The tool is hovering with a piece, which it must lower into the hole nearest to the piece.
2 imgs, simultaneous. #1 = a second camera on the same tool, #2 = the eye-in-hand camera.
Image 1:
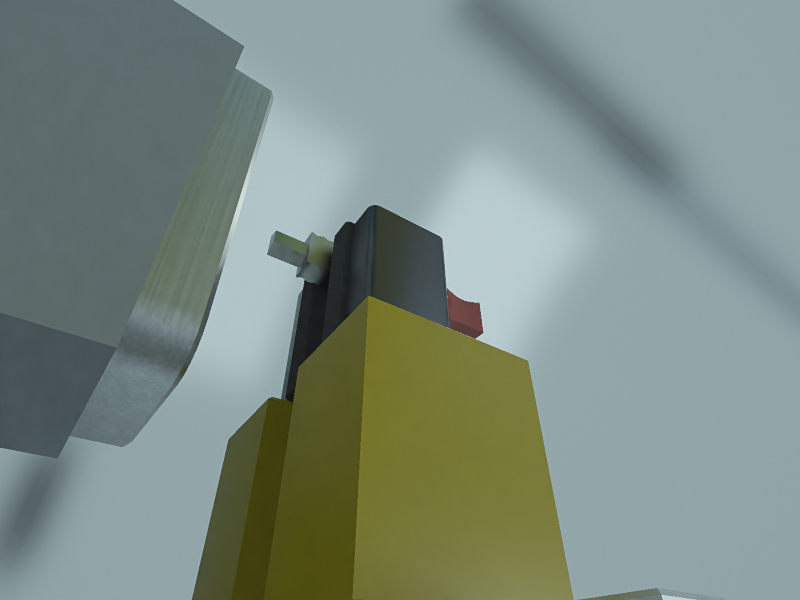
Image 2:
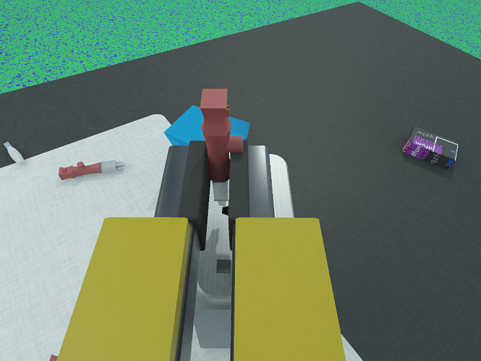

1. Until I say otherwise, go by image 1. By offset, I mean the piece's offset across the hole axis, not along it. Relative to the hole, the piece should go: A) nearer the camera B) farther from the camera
B
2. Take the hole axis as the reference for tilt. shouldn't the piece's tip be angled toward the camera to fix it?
yes
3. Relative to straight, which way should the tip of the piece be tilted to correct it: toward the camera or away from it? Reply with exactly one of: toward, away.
toward
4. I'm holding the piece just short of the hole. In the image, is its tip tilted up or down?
Down
